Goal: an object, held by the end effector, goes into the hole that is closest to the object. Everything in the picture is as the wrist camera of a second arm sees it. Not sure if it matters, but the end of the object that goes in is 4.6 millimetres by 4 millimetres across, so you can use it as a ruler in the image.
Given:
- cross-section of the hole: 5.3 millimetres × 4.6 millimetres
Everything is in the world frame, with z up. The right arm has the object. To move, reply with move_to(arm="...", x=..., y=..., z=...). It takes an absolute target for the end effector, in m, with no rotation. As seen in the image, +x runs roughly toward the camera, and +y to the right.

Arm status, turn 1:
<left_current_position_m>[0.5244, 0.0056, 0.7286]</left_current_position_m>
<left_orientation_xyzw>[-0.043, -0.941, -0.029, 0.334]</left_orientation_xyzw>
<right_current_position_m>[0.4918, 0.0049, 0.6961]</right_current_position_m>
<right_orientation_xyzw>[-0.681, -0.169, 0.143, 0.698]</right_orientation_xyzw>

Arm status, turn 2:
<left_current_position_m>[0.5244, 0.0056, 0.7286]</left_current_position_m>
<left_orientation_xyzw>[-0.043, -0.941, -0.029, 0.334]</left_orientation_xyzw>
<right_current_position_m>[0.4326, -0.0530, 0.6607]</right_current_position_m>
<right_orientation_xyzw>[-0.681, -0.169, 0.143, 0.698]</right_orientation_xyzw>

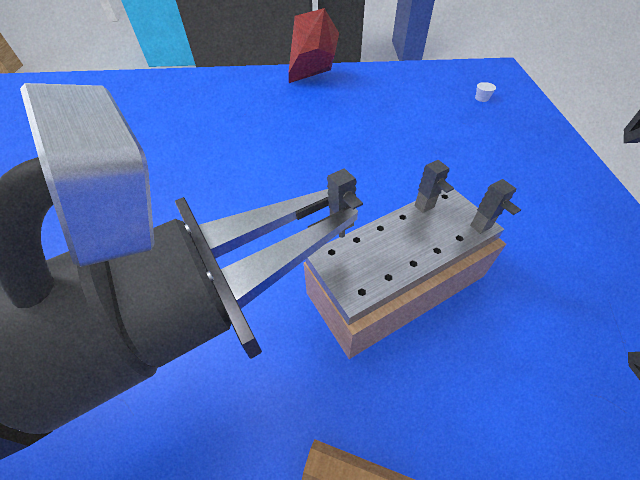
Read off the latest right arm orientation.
[-0.681, -0.169, 0.143, 0.698]
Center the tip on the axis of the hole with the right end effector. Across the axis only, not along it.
move_to(arm="right", x=0.4333, y=-0.0595, z=0.6607)
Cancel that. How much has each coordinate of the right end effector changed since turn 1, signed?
[-0.0592, -0.0579, -0.0354]
